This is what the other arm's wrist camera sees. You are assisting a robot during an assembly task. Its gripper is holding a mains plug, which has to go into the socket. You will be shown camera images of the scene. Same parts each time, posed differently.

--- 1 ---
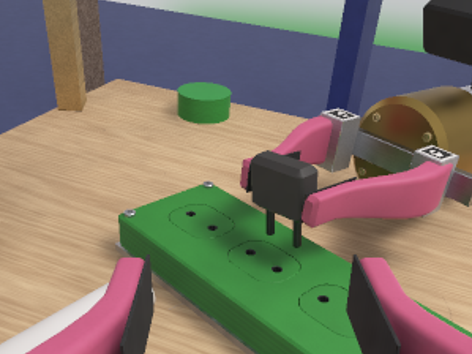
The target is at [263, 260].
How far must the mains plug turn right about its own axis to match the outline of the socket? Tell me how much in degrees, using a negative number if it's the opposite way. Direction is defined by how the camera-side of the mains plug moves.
2

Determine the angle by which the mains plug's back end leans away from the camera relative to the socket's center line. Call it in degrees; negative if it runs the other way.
3

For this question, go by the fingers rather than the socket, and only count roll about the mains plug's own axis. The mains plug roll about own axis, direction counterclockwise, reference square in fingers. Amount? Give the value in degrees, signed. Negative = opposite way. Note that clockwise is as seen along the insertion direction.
0

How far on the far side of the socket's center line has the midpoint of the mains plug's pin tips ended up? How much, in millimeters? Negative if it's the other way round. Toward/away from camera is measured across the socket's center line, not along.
10.8
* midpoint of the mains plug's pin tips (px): [283, 239]

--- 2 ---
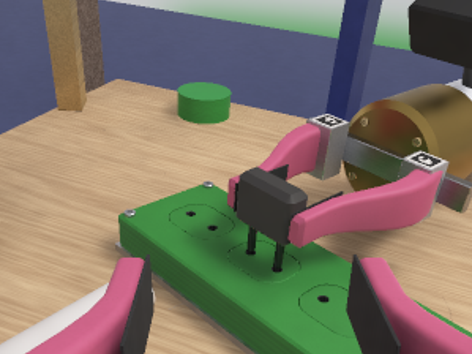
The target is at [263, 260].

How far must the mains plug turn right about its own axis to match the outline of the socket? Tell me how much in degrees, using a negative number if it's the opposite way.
0

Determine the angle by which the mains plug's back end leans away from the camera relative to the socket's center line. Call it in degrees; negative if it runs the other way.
0

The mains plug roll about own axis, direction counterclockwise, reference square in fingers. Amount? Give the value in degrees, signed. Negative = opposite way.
0

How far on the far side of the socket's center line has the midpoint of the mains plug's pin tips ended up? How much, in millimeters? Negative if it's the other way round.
0.0
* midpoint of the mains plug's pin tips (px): [263, 257]

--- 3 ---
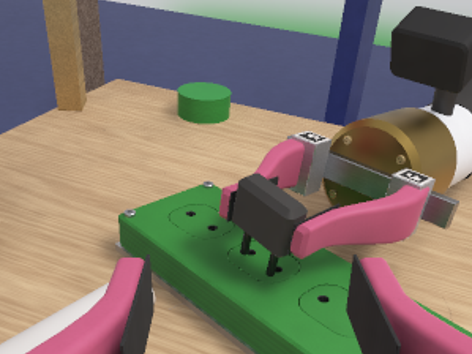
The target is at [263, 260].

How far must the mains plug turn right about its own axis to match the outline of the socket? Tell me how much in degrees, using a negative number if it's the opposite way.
1

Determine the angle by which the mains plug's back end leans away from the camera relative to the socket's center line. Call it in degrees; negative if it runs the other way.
-5

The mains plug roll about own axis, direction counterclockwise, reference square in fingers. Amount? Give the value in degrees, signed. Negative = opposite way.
-6

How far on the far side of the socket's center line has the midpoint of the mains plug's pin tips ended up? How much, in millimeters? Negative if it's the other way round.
-6.1
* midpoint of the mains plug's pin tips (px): [256, 263]

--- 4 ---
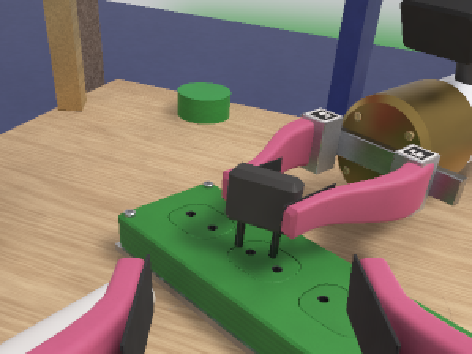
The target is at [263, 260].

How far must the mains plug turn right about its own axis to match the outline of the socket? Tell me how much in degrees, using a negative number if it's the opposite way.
-24

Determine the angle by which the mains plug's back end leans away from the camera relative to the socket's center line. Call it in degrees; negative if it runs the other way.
2

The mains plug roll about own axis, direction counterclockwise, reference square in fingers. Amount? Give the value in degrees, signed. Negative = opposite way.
24

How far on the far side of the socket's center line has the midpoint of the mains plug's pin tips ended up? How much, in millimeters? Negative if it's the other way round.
4.0
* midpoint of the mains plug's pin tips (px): [255, 251]

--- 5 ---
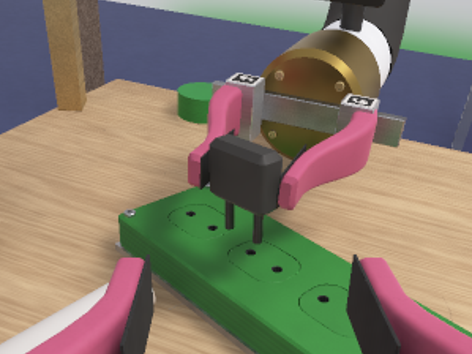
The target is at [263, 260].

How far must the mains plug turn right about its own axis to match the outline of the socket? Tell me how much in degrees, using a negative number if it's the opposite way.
1

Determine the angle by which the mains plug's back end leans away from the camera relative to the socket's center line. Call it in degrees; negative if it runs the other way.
4

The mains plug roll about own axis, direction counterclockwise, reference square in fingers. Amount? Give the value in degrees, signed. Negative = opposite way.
-25

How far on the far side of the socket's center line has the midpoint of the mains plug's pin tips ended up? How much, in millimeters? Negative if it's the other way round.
-13.4
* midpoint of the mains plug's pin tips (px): [243, 235]

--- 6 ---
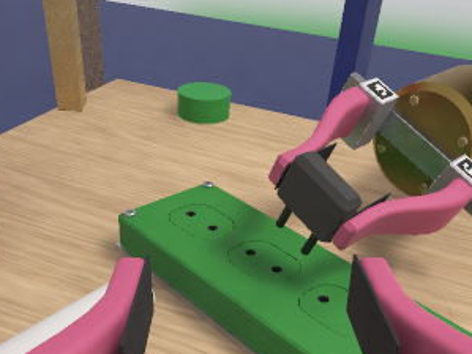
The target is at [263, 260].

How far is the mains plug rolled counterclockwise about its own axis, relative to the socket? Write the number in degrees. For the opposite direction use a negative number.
1

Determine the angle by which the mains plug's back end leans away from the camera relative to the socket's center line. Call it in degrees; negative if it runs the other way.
-14

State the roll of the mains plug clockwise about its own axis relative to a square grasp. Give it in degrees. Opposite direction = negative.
2
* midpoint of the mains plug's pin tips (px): [291, 238]

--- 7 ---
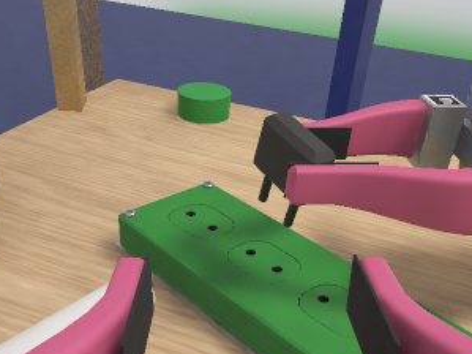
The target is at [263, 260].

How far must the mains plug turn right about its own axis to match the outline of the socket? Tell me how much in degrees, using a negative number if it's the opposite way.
6

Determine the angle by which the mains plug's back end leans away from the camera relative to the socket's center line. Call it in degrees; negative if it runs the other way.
-9

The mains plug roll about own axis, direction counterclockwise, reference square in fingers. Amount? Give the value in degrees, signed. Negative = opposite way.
30

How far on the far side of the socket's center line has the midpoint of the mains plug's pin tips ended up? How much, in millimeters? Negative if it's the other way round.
-4.2
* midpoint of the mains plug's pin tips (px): [274, 212]

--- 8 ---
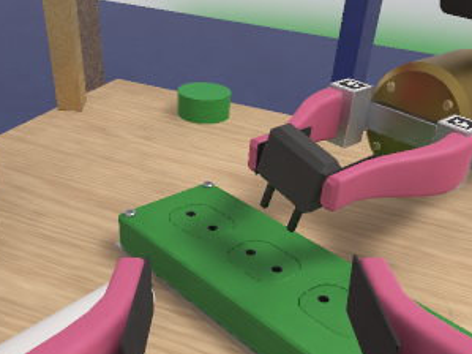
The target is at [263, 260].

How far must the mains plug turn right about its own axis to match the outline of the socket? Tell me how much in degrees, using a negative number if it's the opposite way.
-1

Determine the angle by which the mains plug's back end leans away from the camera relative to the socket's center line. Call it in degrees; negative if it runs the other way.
-9

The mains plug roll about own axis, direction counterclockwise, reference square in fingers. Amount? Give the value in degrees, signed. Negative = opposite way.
2

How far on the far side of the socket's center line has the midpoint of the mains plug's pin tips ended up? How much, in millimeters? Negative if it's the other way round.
4.8
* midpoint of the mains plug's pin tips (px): [276, 217]
